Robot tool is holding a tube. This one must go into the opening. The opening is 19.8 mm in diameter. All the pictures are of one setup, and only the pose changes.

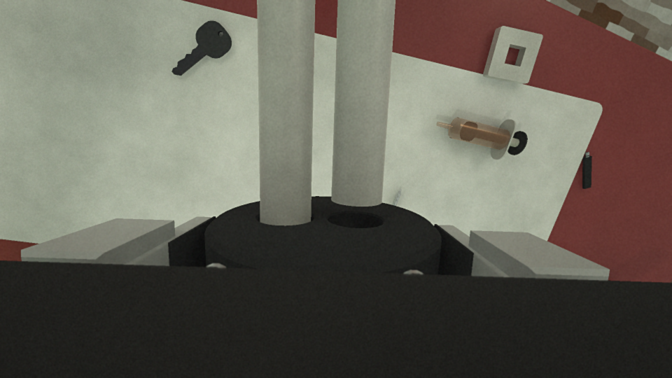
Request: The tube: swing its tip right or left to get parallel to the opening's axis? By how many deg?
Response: 0 degrees
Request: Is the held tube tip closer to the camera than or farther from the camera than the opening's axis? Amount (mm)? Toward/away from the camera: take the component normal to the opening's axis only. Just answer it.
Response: 0.0 mm
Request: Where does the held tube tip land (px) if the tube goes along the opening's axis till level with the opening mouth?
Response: (355, 218)

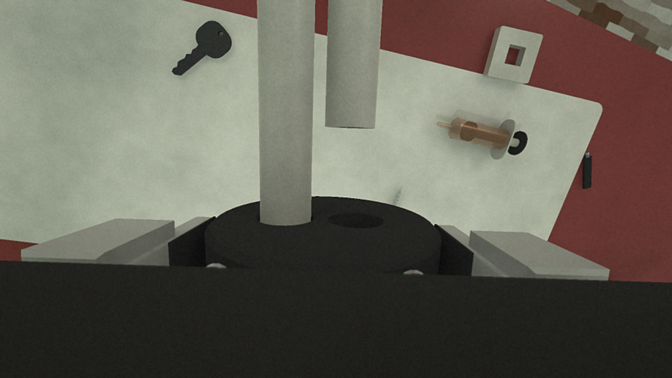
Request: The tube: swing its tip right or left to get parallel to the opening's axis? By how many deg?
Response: 0 degrees
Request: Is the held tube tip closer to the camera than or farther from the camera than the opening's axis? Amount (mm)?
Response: Farther, 5.4 mm
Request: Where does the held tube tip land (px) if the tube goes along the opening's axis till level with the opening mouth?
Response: (346, 214)

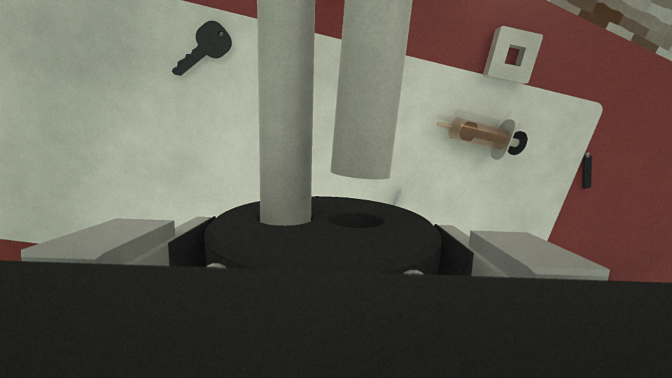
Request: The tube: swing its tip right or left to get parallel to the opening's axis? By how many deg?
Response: Right, 3 degrees
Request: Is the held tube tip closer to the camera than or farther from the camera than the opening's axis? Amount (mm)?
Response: Closer, 13.0 mm
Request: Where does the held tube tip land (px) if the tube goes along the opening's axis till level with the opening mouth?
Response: (357, 230)

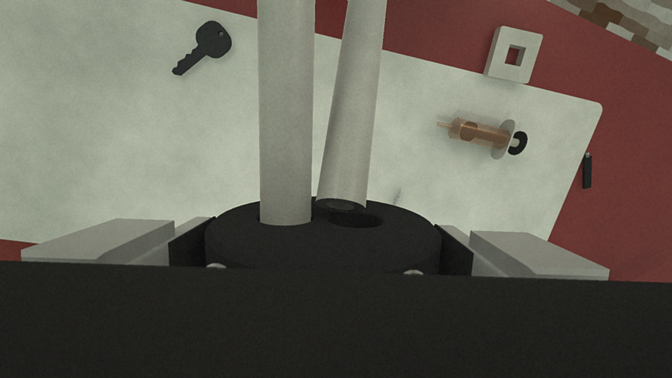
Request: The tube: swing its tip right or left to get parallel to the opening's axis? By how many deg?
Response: Right, 4 degrees
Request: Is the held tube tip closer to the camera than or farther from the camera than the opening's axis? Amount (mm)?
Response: Closer, 0.3 mm
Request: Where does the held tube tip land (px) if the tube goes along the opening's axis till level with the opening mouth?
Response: (339, 218)

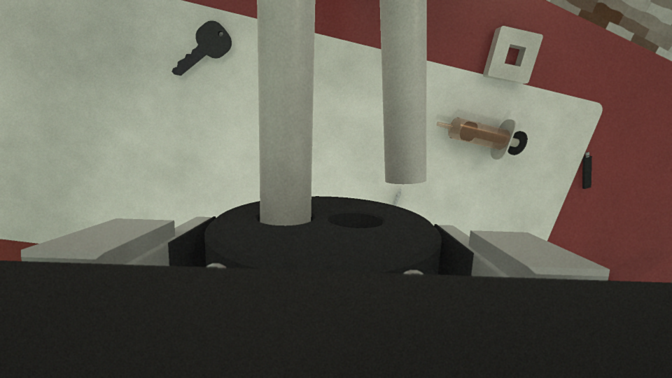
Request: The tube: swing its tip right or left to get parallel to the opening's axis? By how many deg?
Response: Left, 5 degrees
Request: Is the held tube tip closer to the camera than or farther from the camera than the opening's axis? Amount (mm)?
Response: Farther, 29.7 mm
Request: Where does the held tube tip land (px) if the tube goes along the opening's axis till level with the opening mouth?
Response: (403, 204)

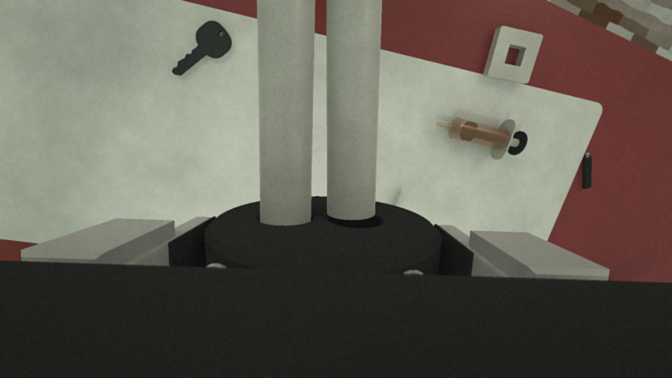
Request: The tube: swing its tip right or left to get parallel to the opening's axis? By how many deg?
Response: Left, 2 degrees
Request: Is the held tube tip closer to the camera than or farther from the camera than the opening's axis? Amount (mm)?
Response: Farther, 4.0 mm
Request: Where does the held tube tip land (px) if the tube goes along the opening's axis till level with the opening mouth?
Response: (350, 215)

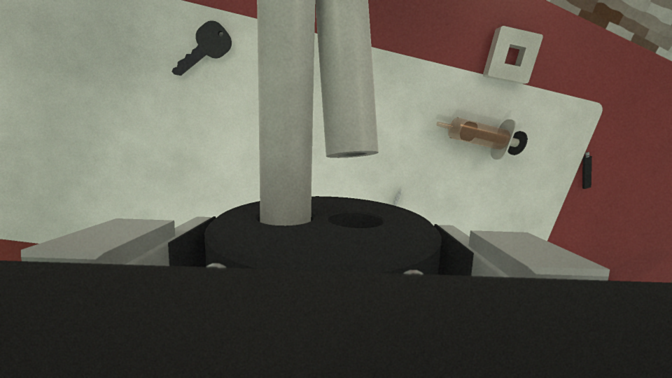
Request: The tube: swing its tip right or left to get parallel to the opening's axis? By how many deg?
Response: Left, 7 degrees
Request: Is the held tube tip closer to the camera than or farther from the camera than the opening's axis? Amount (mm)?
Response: Closer, 1.0 mm
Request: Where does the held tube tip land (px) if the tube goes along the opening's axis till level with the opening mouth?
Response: (349, 219)

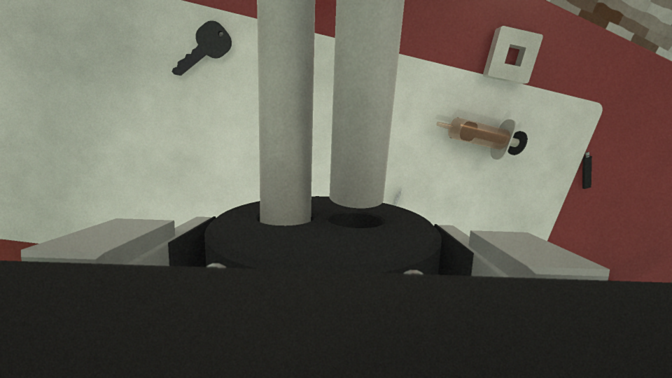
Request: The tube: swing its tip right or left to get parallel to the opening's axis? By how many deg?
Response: Right, 1 degree
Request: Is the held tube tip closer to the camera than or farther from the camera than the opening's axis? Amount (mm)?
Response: Closer, 6.0 mm
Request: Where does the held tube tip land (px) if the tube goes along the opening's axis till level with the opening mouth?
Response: (355, 223)
